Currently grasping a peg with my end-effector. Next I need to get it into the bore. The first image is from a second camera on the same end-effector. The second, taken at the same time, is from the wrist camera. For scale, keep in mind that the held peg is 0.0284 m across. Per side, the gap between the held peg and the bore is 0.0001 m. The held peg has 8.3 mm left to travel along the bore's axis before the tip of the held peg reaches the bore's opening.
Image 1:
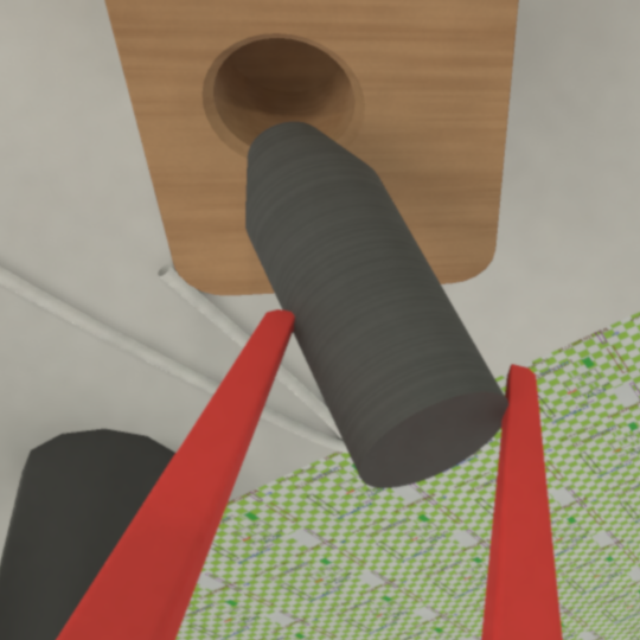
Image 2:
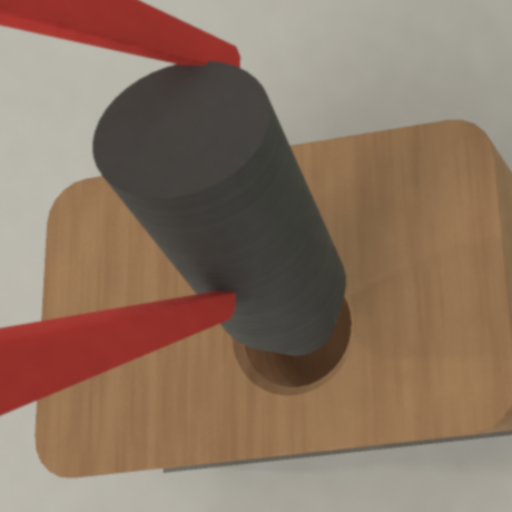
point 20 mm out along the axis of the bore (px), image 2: (254, 319)
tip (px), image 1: (286, 152)
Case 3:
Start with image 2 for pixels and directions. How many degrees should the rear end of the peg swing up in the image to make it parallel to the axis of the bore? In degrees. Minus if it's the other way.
-20
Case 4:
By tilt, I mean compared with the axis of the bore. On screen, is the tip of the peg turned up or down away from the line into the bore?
down
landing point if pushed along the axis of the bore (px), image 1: (286, 129)
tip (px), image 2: (301, 323)
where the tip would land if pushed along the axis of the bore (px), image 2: (316, 326)
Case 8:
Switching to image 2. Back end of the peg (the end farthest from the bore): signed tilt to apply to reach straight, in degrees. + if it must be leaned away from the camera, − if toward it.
3°
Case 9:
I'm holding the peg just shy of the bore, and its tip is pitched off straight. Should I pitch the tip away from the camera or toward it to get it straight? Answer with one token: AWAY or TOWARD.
TOWARD
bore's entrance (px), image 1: (285, 105)
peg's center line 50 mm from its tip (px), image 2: (232, 208)
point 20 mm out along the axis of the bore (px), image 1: (286, 161)
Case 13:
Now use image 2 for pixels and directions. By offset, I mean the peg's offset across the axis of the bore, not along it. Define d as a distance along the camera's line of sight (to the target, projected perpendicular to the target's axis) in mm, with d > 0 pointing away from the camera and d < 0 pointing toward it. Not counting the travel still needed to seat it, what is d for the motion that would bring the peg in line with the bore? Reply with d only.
5.7
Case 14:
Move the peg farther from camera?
Yes
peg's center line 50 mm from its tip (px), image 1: (381, 334)
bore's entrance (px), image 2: (293, 327)
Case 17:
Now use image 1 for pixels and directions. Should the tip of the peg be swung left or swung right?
It should be swung right.
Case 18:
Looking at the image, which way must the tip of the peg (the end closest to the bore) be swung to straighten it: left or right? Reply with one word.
right
